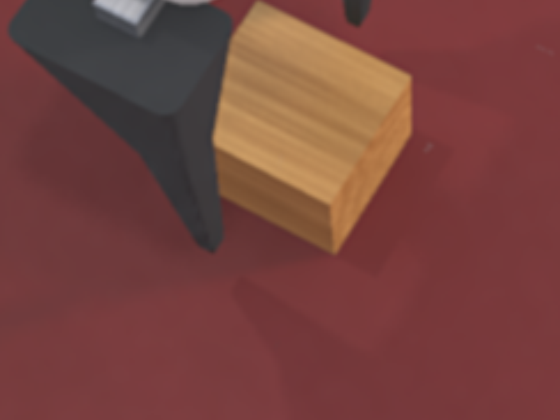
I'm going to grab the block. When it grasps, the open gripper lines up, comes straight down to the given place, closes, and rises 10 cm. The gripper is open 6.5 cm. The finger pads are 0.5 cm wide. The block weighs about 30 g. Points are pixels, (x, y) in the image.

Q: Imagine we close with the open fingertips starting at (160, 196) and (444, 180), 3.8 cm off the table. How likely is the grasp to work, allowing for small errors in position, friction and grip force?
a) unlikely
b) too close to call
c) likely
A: a
